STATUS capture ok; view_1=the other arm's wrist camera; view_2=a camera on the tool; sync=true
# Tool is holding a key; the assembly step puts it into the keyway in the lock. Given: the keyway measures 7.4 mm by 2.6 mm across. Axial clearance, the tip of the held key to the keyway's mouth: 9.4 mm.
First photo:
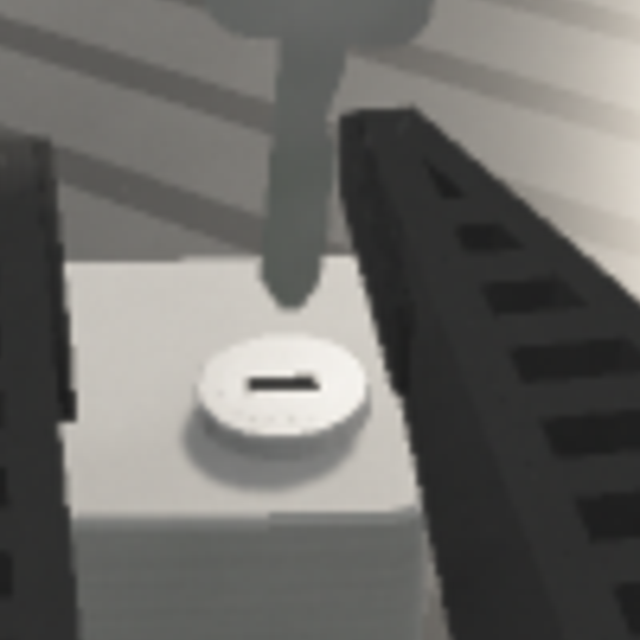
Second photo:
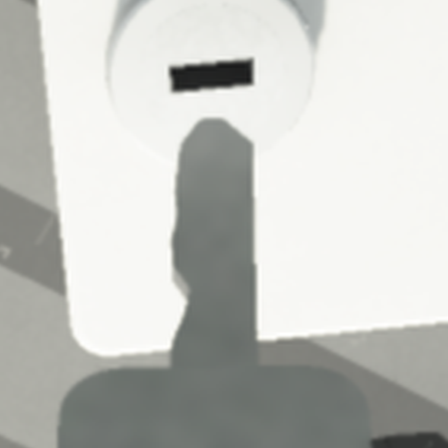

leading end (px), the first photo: (290, 307)
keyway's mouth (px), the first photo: (282, 384)
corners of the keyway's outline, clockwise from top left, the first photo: (247, 377), (318, 375), (318, 390), (247, 392)
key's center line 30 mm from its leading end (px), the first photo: (315, 20)
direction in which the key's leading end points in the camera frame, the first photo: [-0.07, 0.96, 0.26]
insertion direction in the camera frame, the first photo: [0.06, 0.85, 0.53]
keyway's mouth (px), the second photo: (211, 75)
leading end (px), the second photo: (211, 127)
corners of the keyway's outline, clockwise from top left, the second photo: (168, 65), (253, 57), (254, 85), (170, 94)
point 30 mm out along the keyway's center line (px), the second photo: (253, 233)
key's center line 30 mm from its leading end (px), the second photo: (213, 400)
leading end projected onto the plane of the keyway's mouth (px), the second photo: (200, 82)
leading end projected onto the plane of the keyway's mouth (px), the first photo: (292, 380)
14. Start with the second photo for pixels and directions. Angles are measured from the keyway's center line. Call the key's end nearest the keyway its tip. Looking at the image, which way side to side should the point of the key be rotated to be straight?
Left
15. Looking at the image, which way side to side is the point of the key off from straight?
Right
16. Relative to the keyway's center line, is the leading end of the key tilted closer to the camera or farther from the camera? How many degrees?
closer, 16.0 degrees
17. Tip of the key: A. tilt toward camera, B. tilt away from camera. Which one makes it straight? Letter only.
B
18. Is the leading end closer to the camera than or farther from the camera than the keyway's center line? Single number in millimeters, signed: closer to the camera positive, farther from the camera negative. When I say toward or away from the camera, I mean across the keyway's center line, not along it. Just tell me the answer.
-0.4
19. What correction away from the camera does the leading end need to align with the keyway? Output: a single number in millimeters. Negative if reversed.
-0.4
